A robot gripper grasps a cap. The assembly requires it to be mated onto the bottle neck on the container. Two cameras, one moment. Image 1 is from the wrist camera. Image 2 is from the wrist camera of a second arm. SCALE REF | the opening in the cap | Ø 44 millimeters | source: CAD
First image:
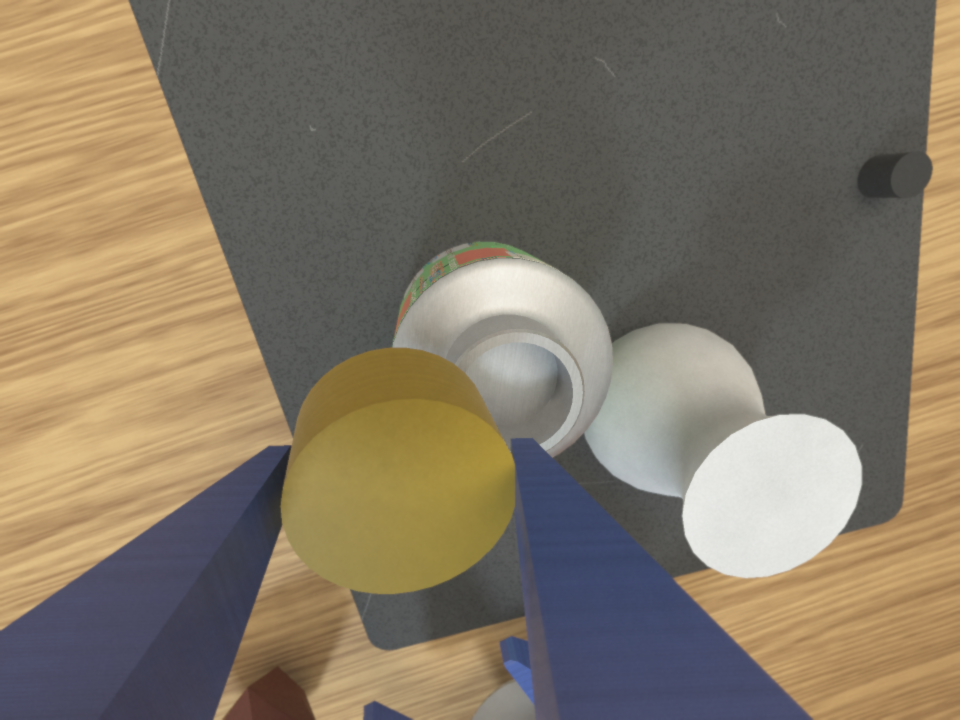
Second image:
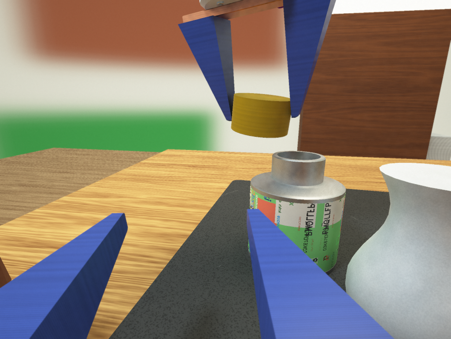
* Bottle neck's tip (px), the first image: (515, 398)
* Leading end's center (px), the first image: (395, 435)
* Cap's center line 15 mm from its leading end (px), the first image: (400, 468)
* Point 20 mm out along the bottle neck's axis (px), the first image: (529, 427)
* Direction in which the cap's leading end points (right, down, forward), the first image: [-0.23, -0.38, 0.90]
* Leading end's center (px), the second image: (259, 130)
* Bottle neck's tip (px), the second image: (298, 155)
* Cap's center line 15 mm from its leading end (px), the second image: (261, 112)
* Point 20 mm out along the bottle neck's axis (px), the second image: (300, 130)
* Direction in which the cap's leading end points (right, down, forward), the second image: [-0.08, 0.92, 0.37]
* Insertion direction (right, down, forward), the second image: [-0.01, 0.97, 0.25]
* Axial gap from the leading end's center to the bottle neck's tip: 18.6 mm
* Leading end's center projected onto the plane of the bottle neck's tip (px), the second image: (258, 151)
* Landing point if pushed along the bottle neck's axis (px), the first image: (398, 406)
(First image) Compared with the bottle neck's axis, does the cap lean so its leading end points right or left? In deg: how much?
6° left
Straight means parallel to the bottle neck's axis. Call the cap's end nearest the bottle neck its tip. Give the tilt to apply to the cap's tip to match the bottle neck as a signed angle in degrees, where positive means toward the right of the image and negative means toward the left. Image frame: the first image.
+6°
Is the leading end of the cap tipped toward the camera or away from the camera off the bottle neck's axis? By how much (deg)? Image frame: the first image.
6° toward
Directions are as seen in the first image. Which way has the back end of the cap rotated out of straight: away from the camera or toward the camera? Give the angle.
Away from the camera, 6°
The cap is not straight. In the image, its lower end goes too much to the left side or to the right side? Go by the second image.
left
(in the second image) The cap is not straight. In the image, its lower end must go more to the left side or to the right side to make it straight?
right
